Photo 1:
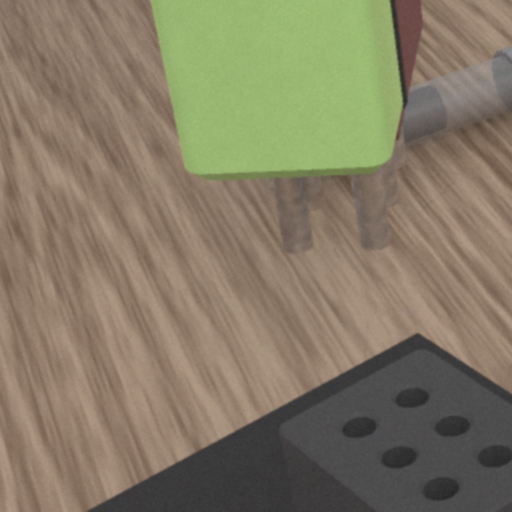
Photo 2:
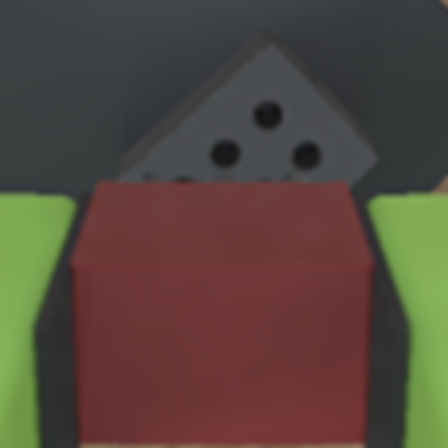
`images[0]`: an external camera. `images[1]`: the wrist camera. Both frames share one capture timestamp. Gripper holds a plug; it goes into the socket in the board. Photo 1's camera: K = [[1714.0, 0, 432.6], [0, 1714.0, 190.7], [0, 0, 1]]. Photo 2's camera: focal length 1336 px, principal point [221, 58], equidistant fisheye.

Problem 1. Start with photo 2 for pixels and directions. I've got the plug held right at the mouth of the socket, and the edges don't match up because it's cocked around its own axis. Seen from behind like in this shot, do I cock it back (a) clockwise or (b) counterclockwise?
b

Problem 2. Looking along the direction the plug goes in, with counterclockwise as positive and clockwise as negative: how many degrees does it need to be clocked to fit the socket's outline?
43°

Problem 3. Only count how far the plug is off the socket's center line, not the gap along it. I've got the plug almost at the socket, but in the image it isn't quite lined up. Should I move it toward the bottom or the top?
bottom

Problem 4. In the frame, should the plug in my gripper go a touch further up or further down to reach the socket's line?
down

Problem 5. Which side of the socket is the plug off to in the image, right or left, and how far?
Left, 3.9 mm

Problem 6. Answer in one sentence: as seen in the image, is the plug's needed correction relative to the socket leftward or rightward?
Its needed correction is rightward.
